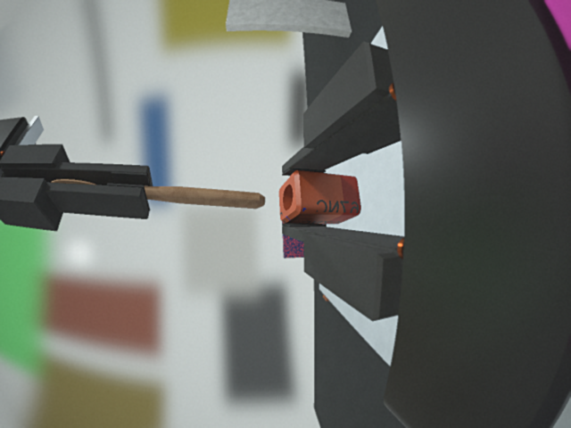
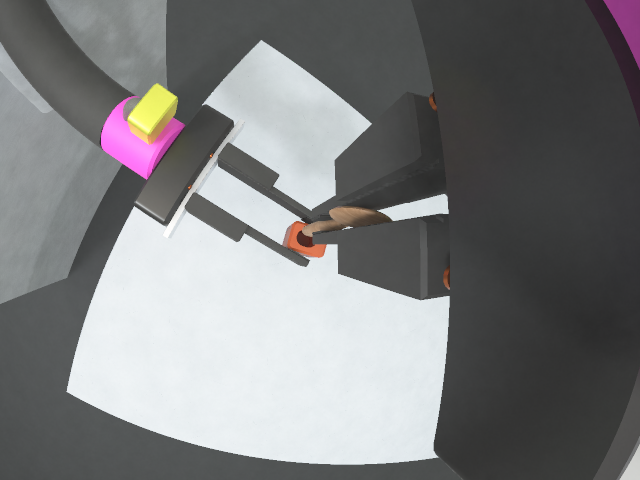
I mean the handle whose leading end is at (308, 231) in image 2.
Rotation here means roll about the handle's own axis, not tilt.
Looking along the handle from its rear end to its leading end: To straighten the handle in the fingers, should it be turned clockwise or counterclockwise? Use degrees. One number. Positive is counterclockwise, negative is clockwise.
18.6
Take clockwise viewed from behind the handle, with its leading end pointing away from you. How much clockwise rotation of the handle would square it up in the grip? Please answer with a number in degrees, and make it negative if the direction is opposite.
-18.6
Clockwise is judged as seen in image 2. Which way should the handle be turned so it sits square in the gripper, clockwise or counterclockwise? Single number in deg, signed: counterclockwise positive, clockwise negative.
18.6
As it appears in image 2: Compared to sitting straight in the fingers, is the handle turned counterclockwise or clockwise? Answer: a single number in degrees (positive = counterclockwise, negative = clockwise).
-18.6
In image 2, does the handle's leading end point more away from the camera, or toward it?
Away
